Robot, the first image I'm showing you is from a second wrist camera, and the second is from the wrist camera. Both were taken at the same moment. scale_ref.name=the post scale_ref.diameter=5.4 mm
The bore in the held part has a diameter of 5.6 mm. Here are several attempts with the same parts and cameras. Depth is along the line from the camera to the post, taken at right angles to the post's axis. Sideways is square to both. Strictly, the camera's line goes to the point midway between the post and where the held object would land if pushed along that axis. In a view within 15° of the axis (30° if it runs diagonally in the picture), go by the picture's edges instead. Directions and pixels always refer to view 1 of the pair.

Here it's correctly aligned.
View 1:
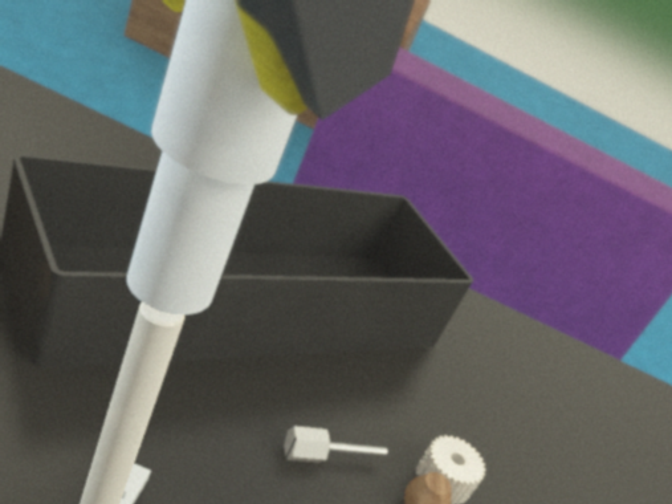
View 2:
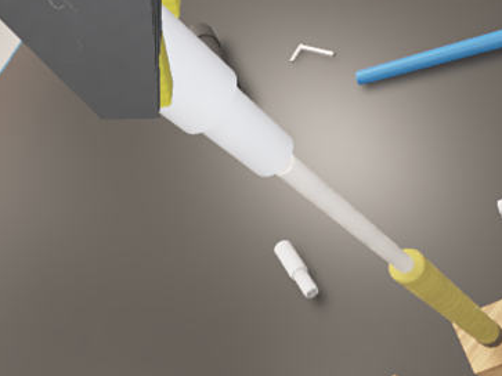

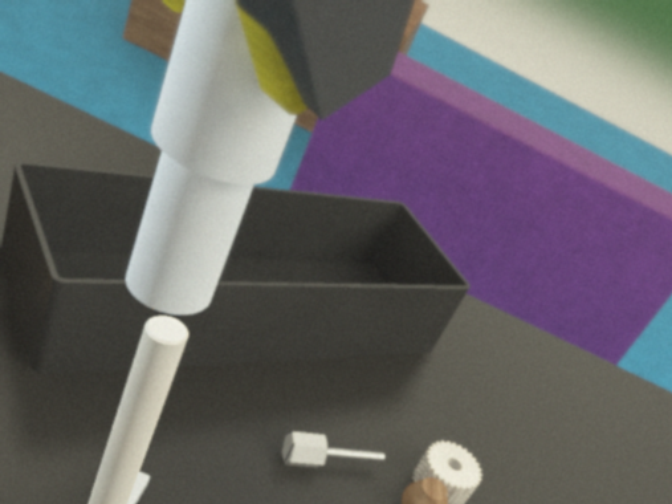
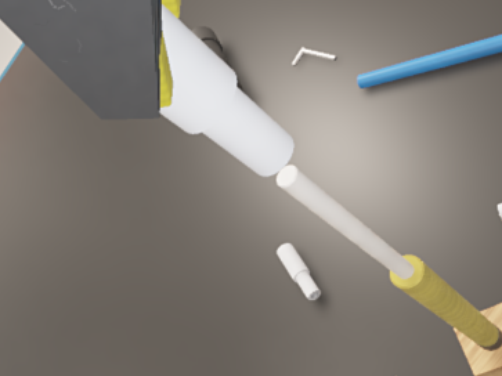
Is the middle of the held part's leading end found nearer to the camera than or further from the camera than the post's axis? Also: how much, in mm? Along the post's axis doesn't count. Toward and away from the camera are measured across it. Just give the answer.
1.6 mm nearer
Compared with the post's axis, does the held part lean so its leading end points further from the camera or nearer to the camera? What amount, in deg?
0°
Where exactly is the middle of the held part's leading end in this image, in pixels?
(169, 288)
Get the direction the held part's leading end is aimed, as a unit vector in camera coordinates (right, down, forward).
[-0.43, 0.74, 0.52]
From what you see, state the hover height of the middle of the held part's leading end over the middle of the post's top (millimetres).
7.3

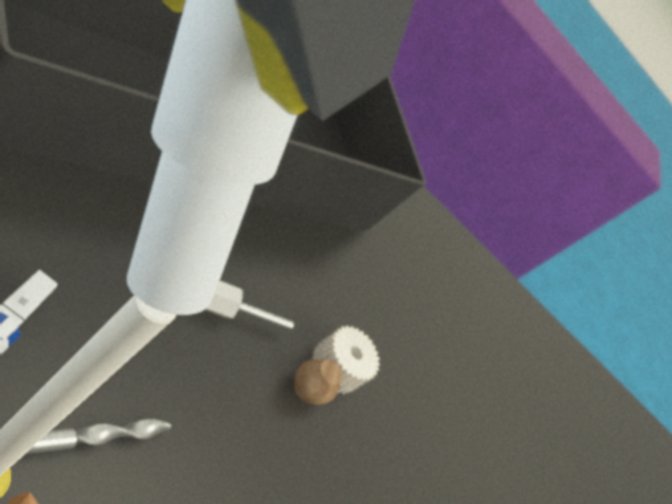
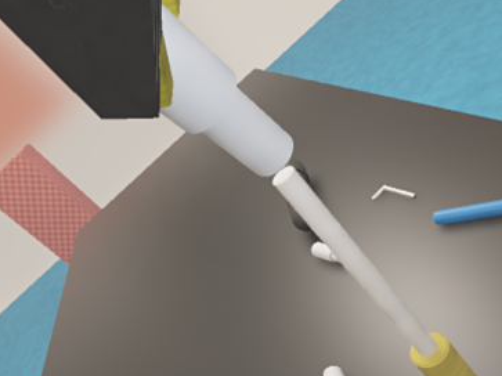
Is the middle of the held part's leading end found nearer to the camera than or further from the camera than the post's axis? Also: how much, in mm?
1.2 mm nearer
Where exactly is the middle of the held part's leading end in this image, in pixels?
(170, 288)
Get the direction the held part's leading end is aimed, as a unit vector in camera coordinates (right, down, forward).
[-0.42, 0.74, 0.52]
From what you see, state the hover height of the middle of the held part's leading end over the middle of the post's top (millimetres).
4.8

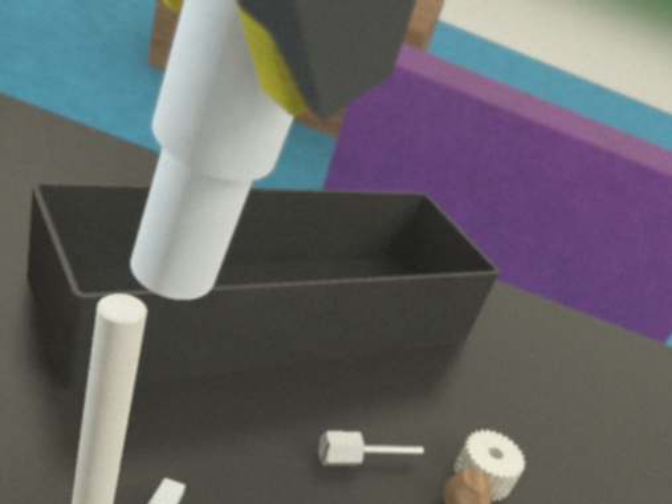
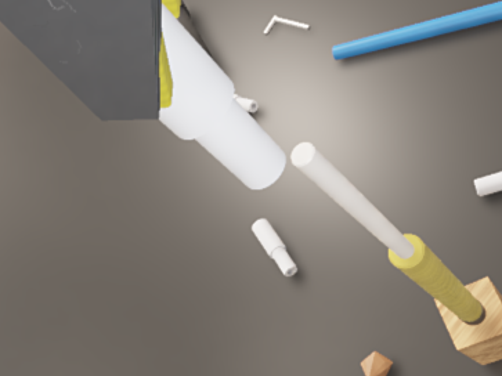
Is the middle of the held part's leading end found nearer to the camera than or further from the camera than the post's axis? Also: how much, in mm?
5.8 mm further
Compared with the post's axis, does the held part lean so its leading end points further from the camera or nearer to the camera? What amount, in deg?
6° further
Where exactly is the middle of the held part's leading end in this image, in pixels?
(173, 272)
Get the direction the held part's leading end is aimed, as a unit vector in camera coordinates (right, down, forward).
[-0.43, 0.68, 0.59]
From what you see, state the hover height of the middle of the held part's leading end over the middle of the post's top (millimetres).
2.1

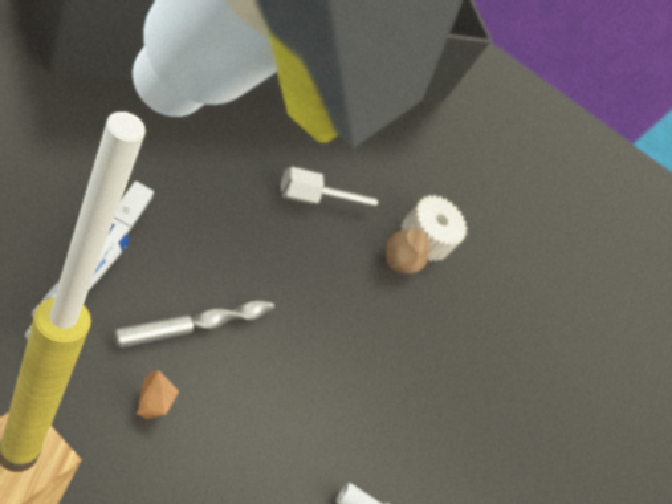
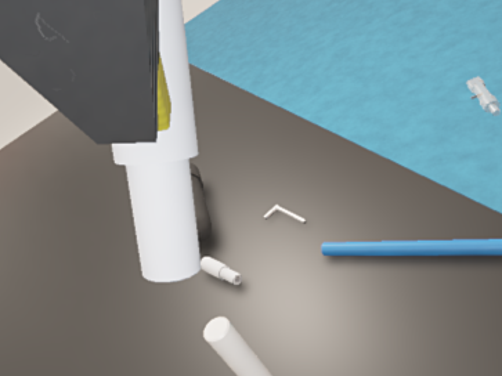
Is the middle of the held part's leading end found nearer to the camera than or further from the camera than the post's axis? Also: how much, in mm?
0.9 mm nearer
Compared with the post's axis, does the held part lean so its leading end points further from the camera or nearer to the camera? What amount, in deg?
31° further
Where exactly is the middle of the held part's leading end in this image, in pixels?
(171, 79)
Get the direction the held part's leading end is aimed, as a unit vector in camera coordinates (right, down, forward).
[-0.48, -0.07, 0.87]
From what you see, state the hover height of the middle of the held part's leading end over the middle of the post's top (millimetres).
13.4

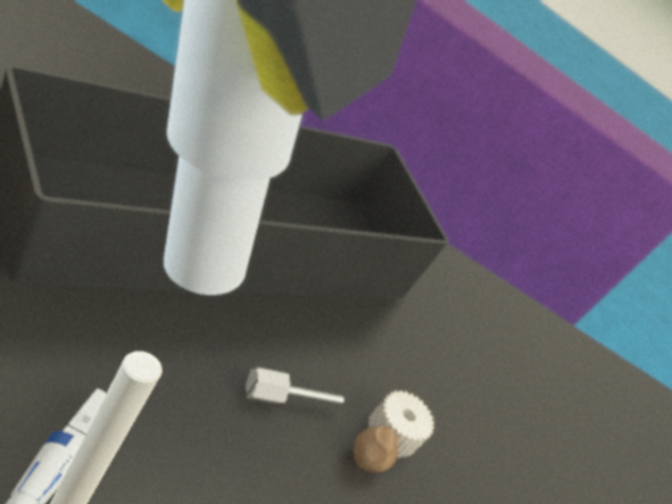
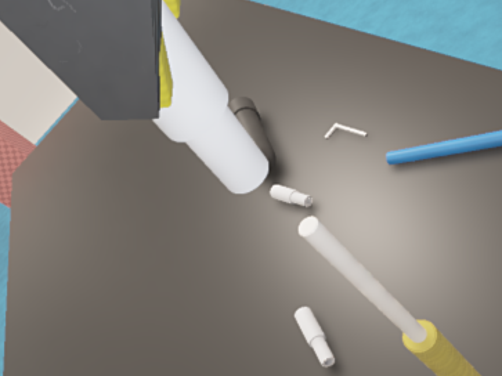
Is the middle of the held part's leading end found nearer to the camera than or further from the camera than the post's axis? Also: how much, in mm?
1.0 mm further
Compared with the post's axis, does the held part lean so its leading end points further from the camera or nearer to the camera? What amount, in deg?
4° further
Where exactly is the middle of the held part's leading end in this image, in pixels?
(205, 267)
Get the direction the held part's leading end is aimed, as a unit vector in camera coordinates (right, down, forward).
[-0.34, 0.66, 0.68]
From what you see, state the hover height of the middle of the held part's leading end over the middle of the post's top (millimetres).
21.2
